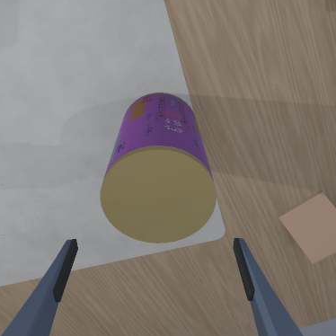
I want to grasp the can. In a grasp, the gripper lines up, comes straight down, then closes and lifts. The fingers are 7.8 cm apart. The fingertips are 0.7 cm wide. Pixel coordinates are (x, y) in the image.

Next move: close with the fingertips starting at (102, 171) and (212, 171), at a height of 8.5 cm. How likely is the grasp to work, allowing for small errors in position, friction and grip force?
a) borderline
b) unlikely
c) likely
a
